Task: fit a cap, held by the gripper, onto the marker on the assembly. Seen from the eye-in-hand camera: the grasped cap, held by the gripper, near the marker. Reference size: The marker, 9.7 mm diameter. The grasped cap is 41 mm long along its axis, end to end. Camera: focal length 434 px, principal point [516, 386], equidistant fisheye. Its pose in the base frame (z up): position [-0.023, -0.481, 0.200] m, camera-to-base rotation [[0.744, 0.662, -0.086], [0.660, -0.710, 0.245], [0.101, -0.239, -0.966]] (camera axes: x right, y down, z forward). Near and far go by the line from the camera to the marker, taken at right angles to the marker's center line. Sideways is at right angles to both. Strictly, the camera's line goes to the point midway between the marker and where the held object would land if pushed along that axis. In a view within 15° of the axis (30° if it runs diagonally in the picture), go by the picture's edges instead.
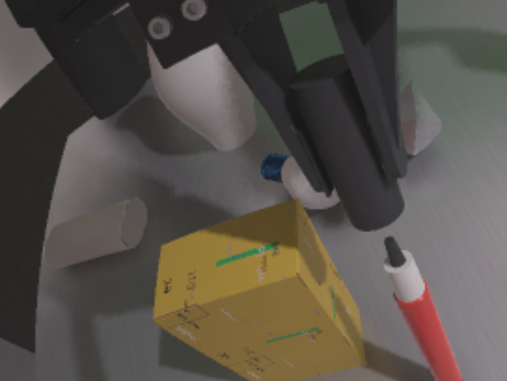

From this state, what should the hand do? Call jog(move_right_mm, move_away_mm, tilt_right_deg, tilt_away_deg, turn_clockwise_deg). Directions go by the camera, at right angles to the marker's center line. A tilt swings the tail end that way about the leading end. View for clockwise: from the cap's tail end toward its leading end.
jog(0.0, 0.0, 0, 0, 0)
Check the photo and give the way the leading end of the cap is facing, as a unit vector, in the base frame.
[0.23, -0.03, -0.97]
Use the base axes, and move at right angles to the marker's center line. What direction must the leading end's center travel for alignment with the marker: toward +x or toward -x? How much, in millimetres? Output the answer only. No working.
0.0 mm
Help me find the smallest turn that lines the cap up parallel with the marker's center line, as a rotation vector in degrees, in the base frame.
[0, 0, 0]
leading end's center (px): [377, 211]
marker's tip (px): [389, 240]
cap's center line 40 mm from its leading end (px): [324, 73]
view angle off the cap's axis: 52 degrees
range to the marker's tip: 12.1 cm
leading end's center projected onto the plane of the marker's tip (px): [389, 240]
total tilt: 0 degrees
